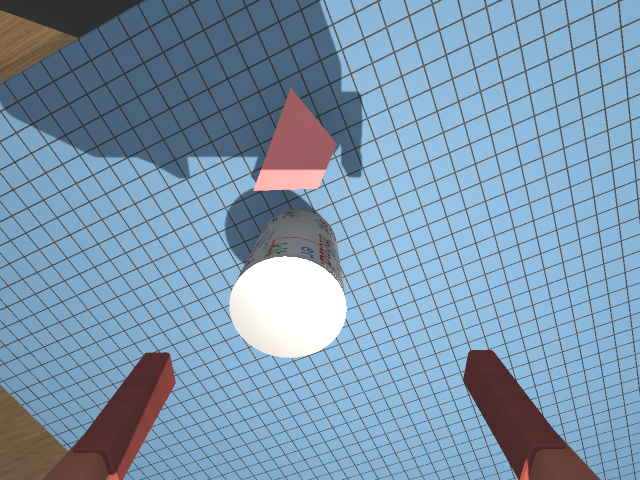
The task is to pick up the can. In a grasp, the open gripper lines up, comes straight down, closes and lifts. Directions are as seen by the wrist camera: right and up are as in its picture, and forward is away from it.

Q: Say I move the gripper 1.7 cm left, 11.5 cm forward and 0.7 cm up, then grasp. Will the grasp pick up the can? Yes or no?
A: Yes

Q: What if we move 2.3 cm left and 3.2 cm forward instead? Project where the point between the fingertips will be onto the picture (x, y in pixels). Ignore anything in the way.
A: (267, 338)

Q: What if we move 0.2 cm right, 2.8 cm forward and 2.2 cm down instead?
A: (324, 393)

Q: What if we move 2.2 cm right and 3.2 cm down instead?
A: (382, 458)

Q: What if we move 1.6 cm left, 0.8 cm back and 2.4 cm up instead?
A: (270, 302)
